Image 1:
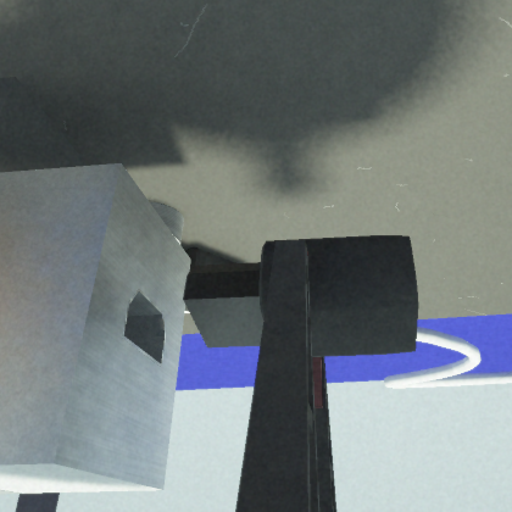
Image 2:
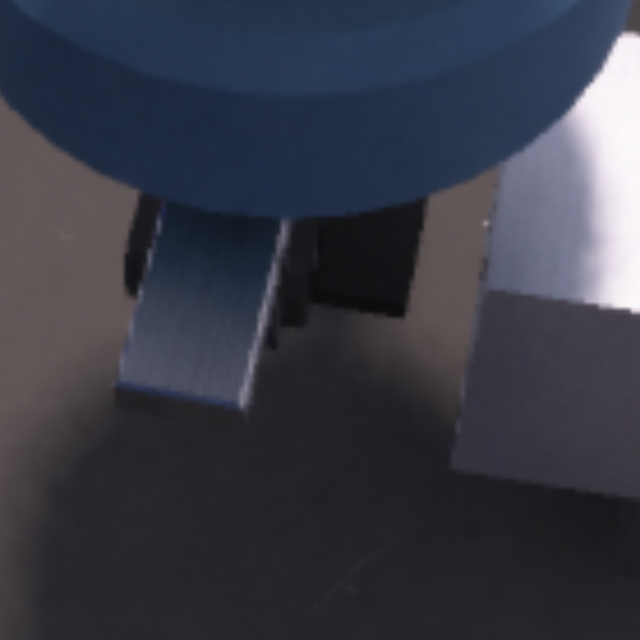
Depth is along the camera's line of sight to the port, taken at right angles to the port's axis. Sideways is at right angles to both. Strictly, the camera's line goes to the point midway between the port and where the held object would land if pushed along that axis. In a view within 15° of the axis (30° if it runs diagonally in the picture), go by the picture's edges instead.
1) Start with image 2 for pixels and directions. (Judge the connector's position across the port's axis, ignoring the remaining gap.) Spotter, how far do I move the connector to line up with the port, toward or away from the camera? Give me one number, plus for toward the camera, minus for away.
+2.4 mm
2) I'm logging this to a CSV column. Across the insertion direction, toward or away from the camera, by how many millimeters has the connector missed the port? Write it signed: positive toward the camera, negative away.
-2.4
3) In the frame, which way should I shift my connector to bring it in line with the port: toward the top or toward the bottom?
top
